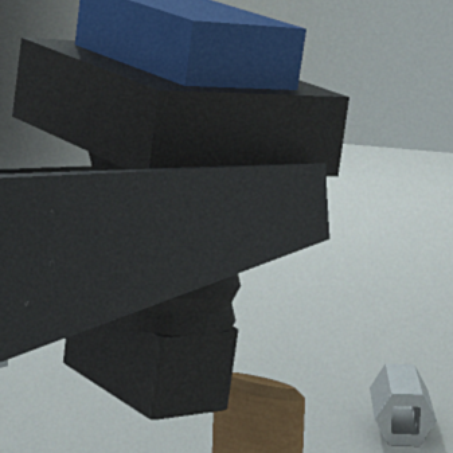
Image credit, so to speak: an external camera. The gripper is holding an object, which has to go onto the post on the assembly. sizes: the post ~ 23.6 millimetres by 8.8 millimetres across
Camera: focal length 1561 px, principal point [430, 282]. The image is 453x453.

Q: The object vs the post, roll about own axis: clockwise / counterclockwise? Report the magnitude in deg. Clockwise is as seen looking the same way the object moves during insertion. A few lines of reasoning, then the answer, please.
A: Across its leading end, its midline runs from [103, 390] to [181, 381]
Matched to the post, that would run from [110, 394] to [175, 378]
So it's rolled about 13° clockwise
So: Clockwise, 13°
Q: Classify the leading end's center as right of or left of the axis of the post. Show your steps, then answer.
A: Leading end at [143, 386], post at [259, 379]
Gap along the axis ≈ 2.9 mm
Pushed straight on, it lands at [143, 400]
Its miss has a component of 115.2 px left
Scale that way ≈ 5.05 px/mm
Offset = 115.2 / 5.05 = 22.8 mm
So: Left
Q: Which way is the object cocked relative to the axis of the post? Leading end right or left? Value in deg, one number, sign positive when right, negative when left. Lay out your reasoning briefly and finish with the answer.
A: Leading end at [143, 386]
50 mm back along its center line: [176, 133]
If it were straight, that would be at [148, 128]
The difference has a component of 28.2 px right
At about 5.44 px/mm, that's 28.2 / 5.44 = 5.2 mm
Its top leans asin(5.2 / 50) = 6° that way, so its leading end points left
So: -6
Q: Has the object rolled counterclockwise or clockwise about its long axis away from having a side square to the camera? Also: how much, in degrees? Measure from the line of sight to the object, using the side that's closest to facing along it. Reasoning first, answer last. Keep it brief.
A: Across its leading end, its midline runs from [103, 390] to [181, 381]
Square to the camera, that would run from [97, 380] to [189, 391]
So it's rolled about 35° counterclockwise
So: Counterclockwise, 35°
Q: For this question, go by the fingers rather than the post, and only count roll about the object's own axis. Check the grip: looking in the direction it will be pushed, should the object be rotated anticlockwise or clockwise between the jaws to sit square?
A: It should be rotated anticlockwise between the jaws.
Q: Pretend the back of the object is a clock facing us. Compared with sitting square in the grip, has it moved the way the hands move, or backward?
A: It has moved the way the hands move, 12°.
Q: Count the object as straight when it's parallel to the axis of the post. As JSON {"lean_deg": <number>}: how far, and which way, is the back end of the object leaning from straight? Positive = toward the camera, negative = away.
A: {"lean_deg": 5}
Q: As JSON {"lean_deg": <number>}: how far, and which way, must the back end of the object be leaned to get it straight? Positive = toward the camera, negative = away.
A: {"lean_deg": -5}
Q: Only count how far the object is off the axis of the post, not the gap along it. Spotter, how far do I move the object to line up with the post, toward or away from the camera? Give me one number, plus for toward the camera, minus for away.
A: -17.0 mm
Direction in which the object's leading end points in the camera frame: [-0.17, 0.95, 0.25]
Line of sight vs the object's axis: 70°
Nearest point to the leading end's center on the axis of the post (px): [259, 366]
